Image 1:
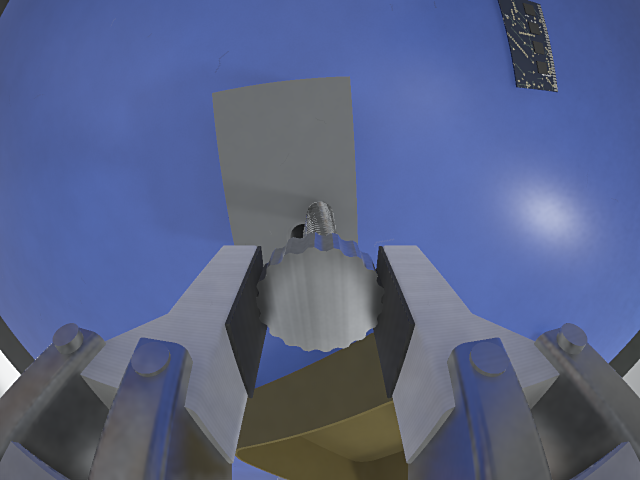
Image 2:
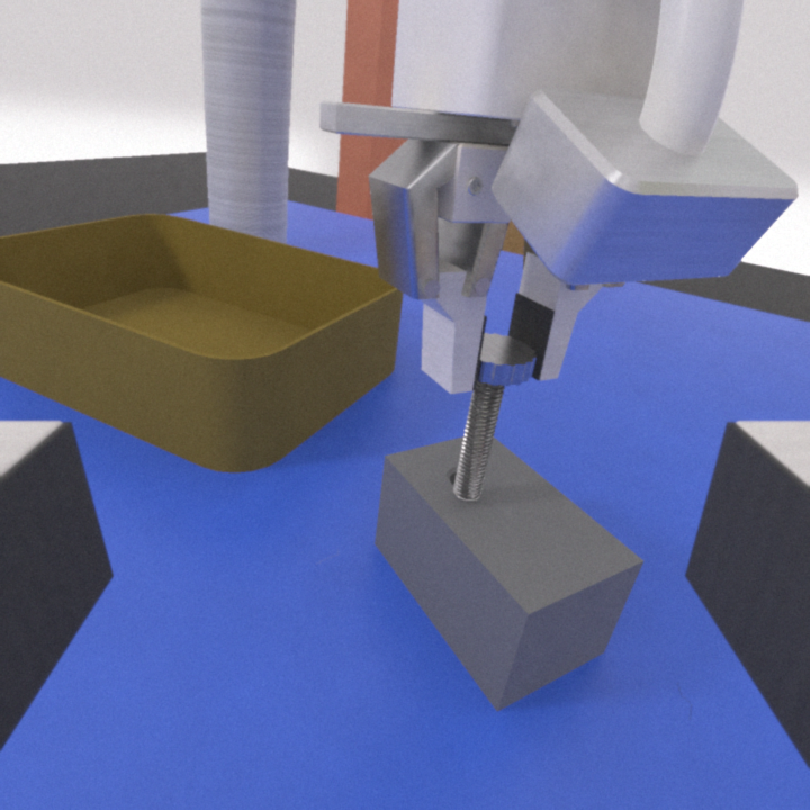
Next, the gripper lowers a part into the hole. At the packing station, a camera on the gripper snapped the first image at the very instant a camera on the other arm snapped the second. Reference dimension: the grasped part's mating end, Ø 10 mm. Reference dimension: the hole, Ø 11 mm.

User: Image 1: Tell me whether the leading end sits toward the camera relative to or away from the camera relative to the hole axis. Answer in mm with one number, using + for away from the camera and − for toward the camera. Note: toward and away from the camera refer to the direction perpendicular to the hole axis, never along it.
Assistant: -11

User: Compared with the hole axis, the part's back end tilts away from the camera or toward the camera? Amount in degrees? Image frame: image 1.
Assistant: 0°

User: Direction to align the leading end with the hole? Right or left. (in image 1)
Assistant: Left
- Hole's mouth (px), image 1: [304, 238]
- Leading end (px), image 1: [319, 213]
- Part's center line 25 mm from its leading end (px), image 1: [319, 239]
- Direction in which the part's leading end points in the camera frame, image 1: [0.00, -0.39, 0.92]
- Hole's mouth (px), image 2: [464, 477]
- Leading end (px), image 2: [466, 493]
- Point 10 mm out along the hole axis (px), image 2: [468, 455]
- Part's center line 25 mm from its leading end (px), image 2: [479, 434]
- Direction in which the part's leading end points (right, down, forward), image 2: [-0.11, 0.86, 0.50]
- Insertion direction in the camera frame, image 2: [-0.11, 0.86, 0.50]
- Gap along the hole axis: 2 mm
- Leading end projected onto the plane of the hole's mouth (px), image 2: [465, 498]
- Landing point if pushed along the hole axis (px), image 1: [319, 211]

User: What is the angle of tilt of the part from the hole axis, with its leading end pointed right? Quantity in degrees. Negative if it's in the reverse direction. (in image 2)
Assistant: 0
